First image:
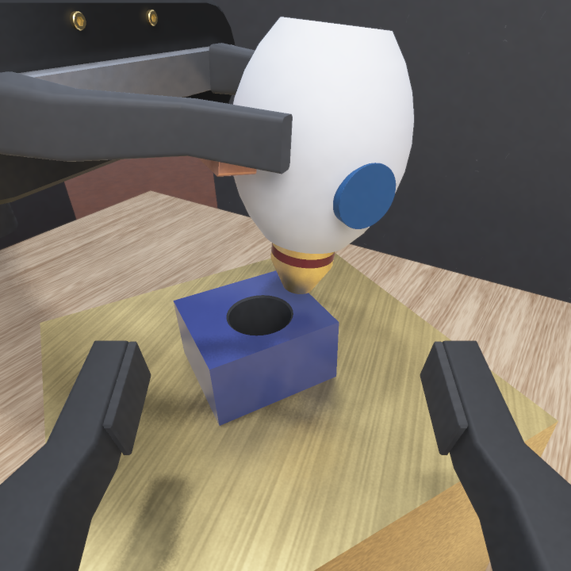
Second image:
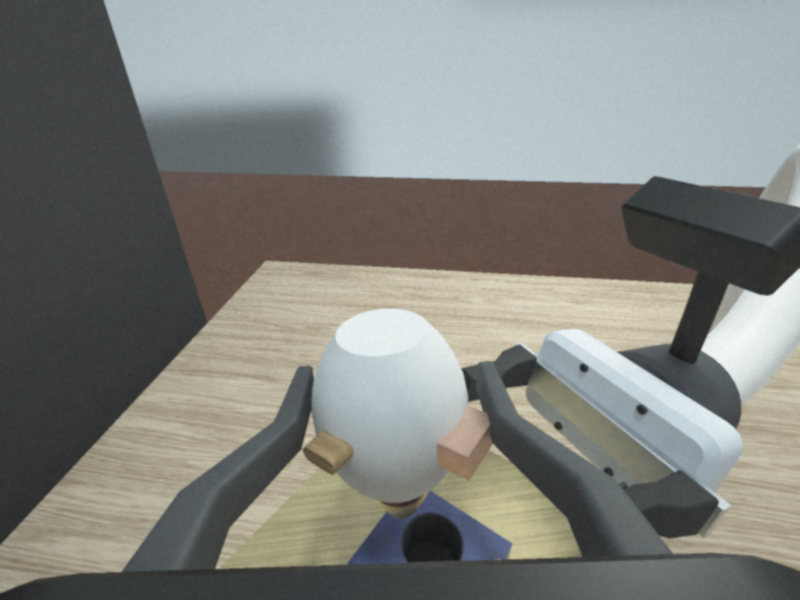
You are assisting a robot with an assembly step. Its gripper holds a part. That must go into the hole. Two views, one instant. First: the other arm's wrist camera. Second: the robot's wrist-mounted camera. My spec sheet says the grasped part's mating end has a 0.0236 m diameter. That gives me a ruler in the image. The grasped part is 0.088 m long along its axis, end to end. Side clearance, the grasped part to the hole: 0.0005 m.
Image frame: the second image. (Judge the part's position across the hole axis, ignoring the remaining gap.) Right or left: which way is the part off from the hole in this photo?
It's off to the left.

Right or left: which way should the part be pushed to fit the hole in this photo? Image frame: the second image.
It should be pushed to the right.

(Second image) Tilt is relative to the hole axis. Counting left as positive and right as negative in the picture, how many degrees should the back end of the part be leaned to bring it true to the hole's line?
-4°

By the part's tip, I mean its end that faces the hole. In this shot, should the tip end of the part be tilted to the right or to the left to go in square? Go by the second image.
It should be tilted to the left.

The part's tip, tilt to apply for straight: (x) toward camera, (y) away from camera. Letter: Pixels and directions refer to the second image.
y

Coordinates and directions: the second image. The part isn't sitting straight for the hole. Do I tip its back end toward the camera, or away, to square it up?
Toward

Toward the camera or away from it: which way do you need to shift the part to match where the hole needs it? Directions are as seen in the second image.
Toward

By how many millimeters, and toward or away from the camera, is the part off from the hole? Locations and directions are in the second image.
10 mm away from the camera.

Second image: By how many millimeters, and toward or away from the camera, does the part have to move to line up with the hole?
10 mm toward the camera.
